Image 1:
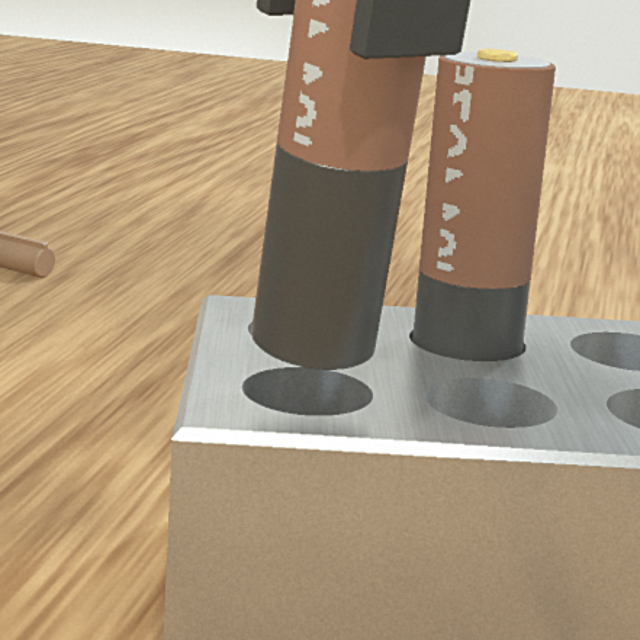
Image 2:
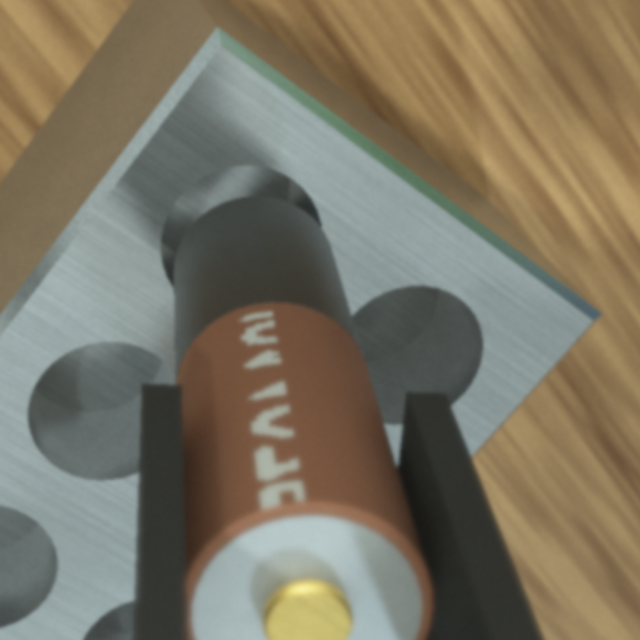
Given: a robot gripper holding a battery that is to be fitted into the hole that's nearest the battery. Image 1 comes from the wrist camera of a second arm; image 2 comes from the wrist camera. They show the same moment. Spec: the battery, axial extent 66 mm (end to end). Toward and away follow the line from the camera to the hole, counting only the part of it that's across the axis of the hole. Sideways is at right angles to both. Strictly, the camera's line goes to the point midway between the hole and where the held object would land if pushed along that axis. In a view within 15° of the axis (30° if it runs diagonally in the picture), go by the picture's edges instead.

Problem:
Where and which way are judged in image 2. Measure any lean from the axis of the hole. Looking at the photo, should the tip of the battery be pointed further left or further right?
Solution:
It should be pointed further left.
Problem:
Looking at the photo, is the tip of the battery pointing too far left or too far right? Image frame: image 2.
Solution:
It's pointing too far right.
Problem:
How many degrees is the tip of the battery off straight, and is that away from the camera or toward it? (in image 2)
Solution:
4°, away from the camera
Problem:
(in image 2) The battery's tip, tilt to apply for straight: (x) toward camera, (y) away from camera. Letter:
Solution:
x
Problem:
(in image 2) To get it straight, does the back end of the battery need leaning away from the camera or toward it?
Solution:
Away from the camera
